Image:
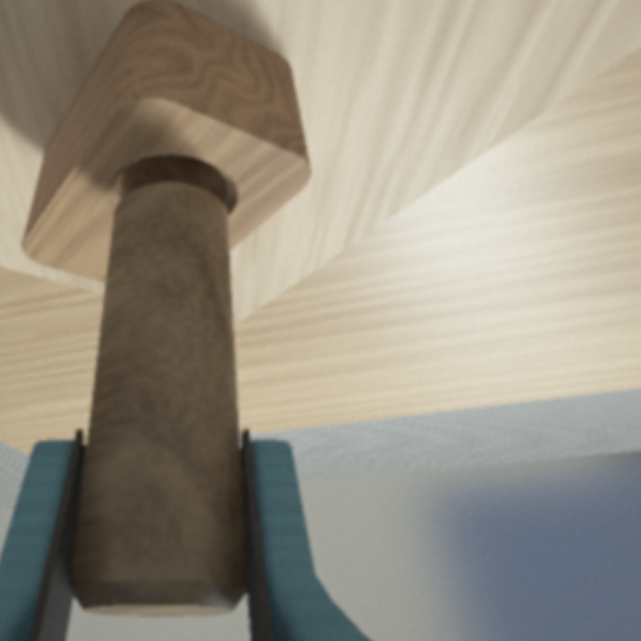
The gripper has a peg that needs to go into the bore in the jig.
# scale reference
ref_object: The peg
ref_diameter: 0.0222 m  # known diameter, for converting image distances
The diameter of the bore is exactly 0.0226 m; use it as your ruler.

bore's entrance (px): (171, 198)
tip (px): (171, 210)
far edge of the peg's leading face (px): (170, 236)
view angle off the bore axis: 53.0 degrees
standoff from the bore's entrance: 3 mm
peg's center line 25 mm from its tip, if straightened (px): (167, 334)
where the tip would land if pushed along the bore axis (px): (171, 198)
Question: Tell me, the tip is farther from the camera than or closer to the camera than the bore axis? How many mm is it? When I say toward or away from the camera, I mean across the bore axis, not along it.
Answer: 0 mm
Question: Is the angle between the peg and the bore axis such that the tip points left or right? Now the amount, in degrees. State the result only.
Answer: 0.1 degrees left
